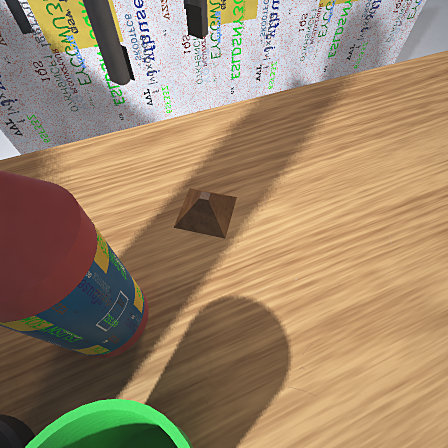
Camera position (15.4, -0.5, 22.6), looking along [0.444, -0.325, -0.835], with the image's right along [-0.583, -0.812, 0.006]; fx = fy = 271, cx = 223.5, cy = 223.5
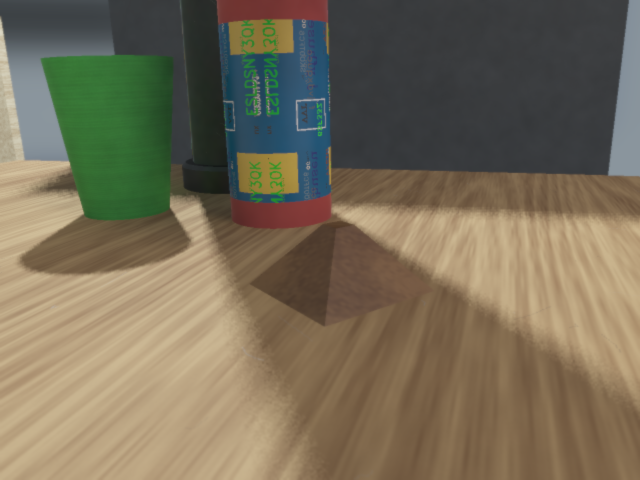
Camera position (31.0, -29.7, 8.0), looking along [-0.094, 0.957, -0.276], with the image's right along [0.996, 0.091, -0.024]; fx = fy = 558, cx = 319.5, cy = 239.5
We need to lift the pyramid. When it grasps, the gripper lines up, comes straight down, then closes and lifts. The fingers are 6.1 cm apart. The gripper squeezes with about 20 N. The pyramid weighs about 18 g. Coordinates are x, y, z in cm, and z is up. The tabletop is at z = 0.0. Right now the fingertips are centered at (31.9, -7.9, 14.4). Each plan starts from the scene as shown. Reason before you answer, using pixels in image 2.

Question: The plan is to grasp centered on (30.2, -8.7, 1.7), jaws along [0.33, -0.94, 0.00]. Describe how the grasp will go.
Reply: Open fingertips: (332, 227) and (380, 271)
Their height above the table: 1.7 cm
Way in: clear.
The fingers overlap it by 0.9 cm from their tips.
They meet a corner or a slope.
That's too steep for friction to hold.
Answer: It slips out of the fingers as they lift.

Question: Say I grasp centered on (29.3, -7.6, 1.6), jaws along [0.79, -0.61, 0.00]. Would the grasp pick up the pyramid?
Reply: Open fingertips: (280, 229) and (390, 255)
Their height above the table: 1.6 cm
Way in: clear.
The fingers overlap it by 1.0 cm from their tips.
They meet a corner or a slope.
That's too steep for friction to hold.
Answer: No.
